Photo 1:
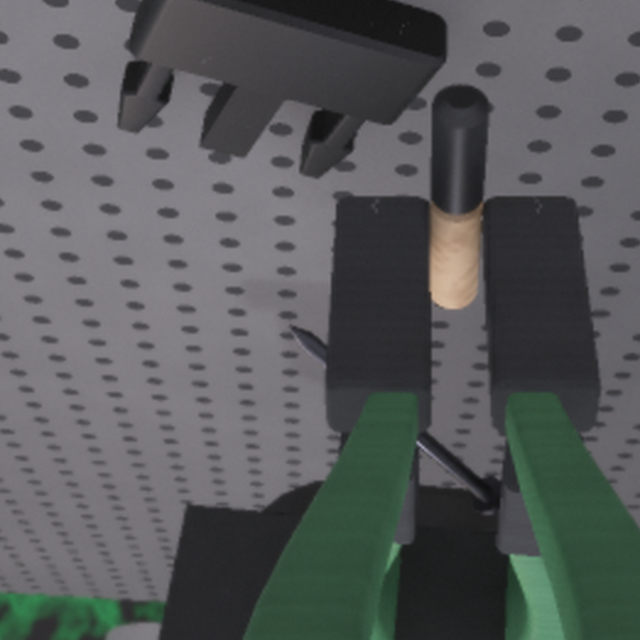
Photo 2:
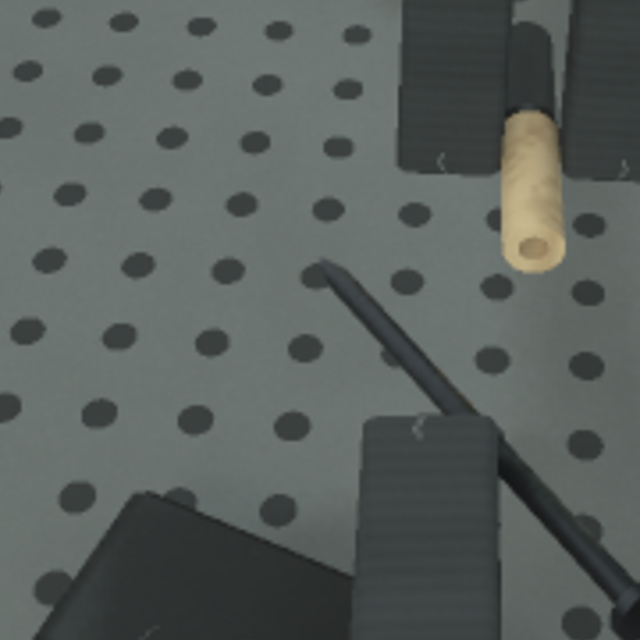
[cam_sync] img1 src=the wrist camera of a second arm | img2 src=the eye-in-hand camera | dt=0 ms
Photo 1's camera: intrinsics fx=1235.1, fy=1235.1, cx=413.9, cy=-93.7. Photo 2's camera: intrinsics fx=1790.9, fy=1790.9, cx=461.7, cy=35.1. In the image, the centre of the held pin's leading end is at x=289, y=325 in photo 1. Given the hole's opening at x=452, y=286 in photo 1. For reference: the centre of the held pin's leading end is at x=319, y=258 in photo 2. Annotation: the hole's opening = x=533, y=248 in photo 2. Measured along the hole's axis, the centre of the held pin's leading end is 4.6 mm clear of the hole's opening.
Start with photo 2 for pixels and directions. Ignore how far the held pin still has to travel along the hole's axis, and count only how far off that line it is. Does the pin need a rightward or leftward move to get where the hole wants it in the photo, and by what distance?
Rightward, 17.7 mm

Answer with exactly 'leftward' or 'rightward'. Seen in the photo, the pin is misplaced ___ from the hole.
leftward

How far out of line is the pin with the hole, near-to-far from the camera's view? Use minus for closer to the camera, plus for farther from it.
-2.4 mm

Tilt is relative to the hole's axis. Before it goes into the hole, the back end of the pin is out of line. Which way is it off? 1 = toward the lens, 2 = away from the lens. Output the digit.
1

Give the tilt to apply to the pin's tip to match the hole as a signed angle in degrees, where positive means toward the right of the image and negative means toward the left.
+33°

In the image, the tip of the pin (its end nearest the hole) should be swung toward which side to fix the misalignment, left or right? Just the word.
right
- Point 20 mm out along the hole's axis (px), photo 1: x=448, y=379
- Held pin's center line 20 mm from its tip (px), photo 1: x=390, y=412
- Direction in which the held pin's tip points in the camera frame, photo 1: [-0.54, -0.68, -0.50]
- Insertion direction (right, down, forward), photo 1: [0.00, -0.75, -0.66]
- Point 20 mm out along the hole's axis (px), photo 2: x=541, y=426
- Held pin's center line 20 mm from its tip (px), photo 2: x=452, y=404
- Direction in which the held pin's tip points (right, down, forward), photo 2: [-0.54, -0.45, 0.71]
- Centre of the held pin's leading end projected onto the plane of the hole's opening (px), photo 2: x=323, y=221
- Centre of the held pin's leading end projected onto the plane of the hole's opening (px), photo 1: x=287, y=303

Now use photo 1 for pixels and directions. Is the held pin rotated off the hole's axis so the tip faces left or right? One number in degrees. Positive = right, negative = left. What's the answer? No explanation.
-33
